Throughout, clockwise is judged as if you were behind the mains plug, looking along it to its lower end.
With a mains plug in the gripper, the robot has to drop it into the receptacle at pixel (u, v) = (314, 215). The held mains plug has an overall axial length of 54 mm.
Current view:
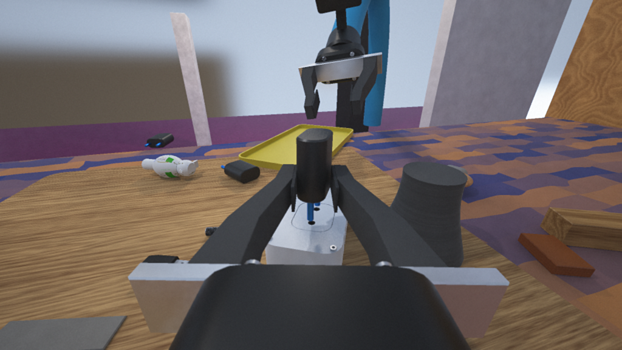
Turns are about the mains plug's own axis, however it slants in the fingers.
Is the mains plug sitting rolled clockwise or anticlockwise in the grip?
Clockwise
